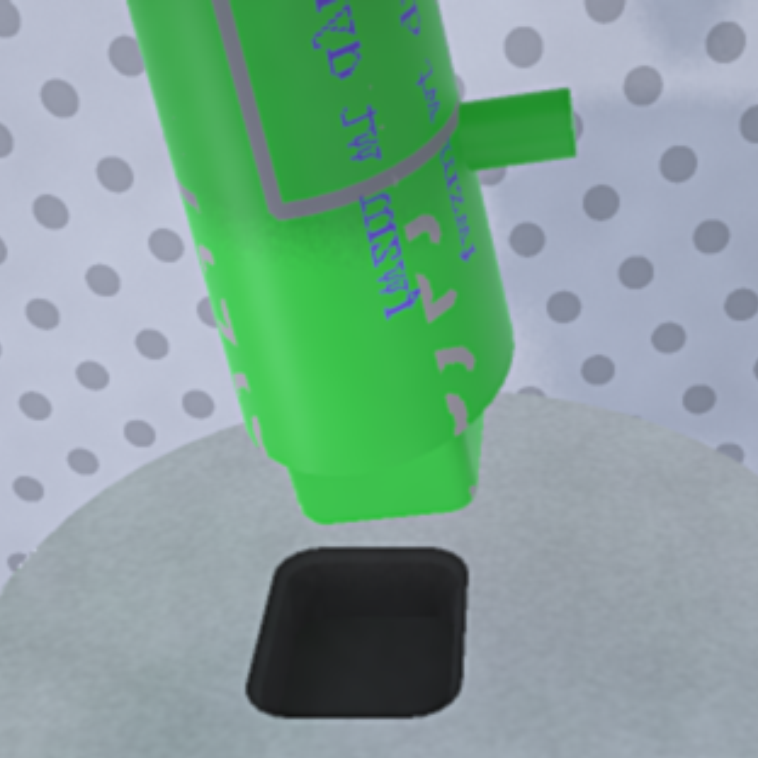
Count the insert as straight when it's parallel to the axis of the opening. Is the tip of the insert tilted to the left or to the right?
The tip is tilted to the right.

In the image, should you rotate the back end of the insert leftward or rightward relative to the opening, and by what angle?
Rightward, 8.3°

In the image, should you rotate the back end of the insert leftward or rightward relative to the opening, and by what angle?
Rightward, 8.3°

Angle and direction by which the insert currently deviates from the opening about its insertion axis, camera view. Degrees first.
1.9° clockwise

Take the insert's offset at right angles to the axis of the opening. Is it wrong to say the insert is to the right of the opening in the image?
No
